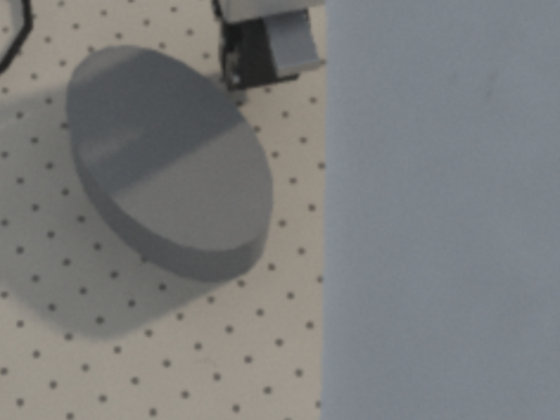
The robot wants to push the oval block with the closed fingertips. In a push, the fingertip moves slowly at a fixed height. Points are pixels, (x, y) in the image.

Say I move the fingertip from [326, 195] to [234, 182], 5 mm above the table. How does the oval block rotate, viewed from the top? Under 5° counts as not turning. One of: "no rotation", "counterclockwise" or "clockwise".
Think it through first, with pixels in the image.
In the image, it goes mostly left.
The center of mass is at [167, 161]. Projected to the push's height, it's at [167, 172].
The push's line passes through the center of mass.
Pushing left, through the center of mass, slides it with almost no turn.
Answer: no rotation
